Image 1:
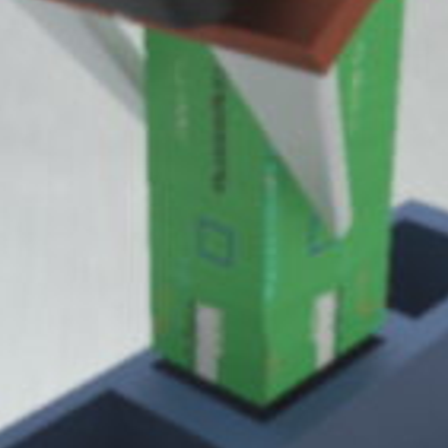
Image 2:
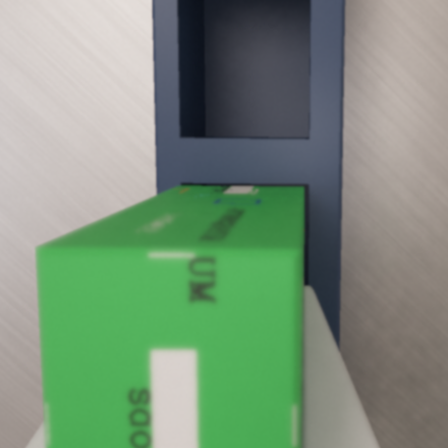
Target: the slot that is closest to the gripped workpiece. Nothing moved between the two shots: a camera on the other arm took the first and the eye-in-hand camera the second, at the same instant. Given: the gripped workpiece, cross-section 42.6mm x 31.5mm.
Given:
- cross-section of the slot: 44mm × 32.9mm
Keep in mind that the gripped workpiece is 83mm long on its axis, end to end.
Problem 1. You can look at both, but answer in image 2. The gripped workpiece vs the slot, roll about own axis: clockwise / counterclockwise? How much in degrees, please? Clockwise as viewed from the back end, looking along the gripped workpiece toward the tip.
0.0 degrees
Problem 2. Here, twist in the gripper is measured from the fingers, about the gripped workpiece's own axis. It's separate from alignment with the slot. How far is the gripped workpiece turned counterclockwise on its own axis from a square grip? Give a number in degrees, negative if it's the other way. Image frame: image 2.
0.0
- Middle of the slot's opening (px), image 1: (270, 352)
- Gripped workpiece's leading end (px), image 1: (269, 340)
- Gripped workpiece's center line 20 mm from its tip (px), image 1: (270, 260)
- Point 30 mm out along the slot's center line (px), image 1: (272, 232)
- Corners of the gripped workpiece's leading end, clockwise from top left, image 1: (156, 352), (275, 284), (377, 328), (261, 406)
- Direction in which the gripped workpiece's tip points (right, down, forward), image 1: [0.00, 0.91, 0.41]
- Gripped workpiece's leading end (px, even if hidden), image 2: (241, 269)
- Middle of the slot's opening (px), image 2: (245, 267)
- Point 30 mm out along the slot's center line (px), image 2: (231, 299)
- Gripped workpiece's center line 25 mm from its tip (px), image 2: (229, 295)
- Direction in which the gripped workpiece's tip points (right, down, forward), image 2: [0.00, -0.13, 0.99]
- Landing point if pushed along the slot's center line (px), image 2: (243, 266)
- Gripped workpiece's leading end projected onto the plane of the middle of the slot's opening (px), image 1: (268, 351)
